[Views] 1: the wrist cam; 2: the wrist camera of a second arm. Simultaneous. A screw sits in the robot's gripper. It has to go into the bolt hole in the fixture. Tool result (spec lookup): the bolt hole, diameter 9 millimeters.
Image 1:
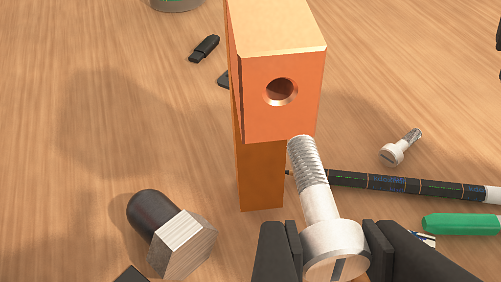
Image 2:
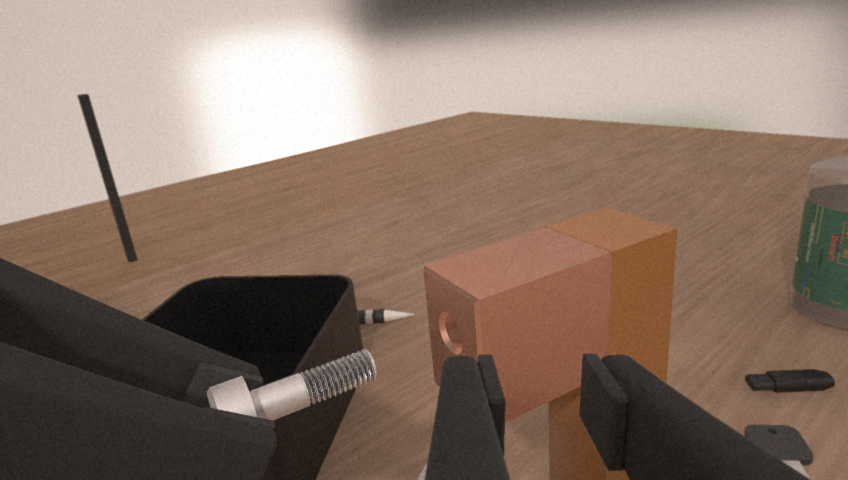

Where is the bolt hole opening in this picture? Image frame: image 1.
(280, 92)

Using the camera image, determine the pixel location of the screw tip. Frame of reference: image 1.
(300, 144)

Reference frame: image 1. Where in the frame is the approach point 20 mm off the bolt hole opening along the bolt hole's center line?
(293, 137)

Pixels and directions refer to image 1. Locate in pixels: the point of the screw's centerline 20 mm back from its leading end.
(318, 205)

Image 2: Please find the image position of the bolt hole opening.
(450, 333)

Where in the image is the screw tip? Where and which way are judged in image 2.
(370, 364)

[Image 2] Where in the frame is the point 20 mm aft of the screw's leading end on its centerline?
(290, 394)

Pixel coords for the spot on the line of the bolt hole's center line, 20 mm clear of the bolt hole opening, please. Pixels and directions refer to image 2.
(381, 359)

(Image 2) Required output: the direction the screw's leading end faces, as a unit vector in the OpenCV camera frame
[0.87, -0.25, 0.43]

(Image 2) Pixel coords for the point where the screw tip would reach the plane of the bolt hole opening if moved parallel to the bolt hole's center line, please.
(452, 332)

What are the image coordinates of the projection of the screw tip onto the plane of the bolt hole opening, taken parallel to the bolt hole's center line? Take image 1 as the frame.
(284, 90)

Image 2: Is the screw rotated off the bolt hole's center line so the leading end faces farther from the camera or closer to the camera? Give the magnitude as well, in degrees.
0.0 degrees

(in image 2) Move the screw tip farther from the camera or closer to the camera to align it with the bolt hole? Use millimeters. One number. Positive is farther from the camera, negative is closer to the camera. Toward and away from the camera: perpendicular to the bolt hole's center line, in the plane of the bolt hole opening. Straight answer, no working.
+1.5
